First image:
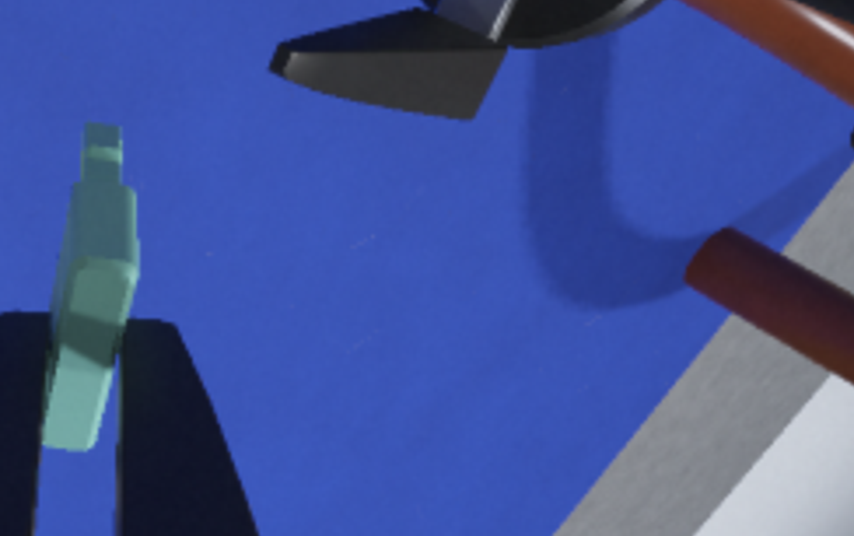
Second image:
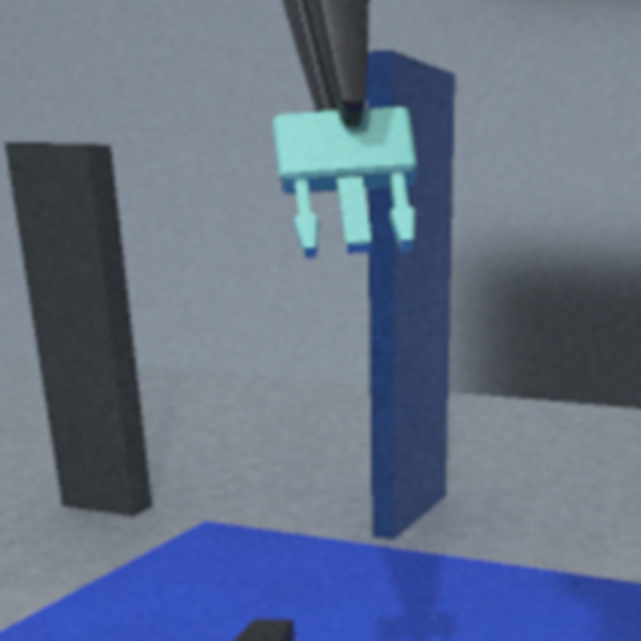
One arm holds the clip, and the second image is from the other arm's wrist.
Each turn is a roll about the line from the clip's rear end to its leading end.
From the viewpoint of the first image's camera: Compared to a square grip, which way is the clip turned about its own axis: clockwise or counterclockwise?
clockwise
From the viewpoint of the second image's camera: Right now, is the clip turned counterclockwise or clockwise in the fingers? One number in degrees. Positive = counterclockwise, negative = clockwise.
7
